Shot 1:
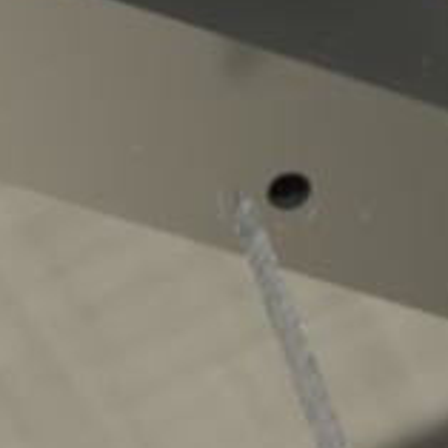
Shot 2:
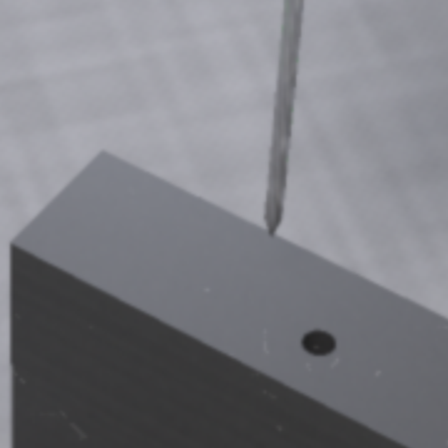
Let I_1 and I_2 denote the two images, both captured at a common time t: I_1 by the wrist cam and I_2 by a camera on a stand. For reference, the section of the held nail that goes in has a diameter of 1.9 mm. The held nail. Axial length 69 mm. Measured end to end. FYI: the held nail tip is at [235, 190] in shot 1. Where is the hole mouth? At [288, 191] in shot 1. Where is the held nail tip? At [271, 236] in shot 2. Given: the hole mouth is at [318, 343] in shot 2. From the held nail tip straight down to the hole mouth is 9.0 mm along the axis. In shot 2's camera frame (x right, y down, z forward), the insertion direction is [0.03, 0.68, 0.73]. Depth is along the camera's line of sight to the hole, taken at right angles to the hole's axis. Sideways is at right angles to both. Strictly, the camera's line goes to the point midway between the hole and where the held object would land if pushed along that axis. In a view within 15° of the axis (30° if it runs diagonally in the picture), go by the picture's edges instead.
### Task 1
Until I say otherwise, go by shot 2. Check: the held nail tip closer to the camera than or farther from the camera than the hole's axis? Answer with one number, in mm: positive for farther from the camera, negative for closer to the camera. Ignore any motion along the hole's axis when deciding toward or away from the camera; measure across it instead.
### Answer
5.9

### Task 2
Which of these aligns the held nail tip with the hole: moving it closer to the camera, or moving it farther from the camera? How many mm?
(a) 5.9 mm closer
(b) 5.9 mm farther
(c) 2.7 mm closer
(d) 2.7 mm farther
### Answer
a

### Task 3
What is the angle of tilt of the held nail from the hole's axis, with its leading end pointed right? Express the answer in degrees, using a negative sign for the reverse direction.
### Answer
0

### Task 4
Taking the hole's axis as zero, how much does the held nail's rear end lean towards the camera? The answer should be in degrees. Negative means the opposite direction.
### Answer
1
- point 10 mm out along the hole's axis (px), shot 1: [316, 253]
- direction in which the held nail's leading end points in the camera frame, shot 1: [-0.01, -0.58, 0.81]
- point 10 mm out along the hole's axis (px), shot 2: [326, 277]
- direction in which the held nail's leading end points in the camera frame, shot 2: [0.03, 0.67, 0.74]
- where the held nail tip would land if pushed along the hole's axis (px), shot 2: [265, 295]
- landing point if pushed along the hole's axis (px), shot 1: [214, 136]
